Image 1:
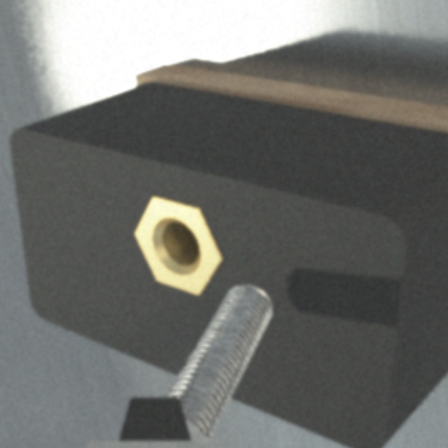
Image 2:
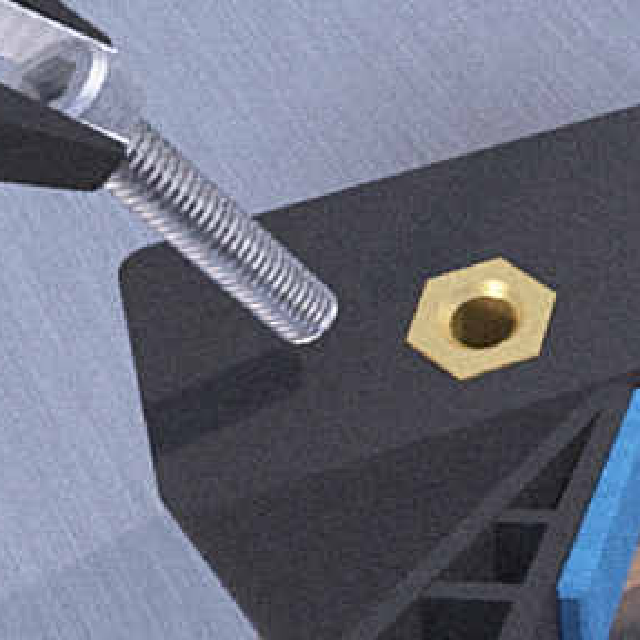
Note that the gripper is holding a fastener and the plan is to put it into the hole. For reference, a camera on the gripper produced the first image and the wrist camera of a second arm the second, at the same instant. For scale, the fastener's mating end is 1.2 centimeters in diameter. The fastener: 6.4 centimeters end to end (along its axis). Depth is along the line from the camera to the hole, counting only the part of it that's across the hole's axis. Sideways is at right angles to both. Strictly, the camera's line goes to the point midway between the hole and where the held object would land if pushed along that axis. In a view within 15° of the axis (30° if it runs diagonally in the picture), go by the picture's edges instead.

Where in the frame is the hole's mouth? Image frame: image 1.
(176, 246)
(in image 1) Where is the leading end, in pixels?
(249, 305)
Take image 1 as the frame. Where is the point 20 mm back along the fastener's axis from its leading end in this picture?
(224, 350)
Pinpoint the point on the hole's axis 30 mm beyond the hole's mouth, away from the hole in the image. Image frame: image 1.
(98, 292)
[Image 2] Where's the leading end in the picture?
(309, 316)
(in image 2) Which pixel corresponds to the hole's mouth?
(481, 315)
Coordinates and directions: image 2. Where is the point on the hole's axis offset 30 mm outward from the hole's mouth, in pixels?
(446, 205)
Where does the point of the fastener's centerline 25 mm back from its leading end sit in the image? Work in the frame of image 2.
(220, 238)
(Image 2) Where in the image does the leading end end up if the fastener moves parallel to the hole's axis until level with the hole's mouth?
(323, 345)
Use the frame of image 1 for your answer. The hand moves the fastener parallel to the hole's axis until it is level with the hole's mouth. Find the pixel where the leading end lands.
(268, 291)
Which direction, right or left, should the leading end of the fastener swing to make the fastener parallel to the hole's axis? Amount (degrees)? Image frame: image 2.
left, 18 degrees
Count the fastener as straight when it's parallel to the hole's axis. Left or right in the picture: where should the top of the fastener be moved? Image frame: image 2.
Right
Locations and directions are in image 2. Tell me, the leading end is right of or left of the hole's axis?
left
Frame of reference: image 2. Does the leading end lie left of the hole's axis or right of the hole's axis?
left
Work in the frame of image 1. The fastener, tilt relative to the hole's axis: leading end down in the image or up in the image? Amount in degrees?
up, 13 degrees
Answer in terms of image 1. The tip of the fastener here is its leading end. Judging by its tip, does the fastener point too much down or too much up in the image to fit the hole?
up
